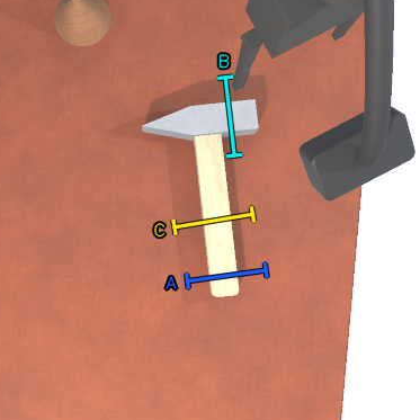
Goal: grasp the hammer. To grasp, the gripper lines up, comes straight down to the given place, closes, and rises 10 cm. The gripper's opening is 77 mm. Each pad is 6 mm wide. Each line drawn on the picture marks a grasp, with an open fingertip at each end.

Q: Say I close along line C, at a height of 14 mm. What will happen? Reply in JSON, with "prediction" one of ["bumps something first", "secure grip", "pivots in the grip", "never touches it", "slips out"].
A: {"prediction": "pivots in the grip"}
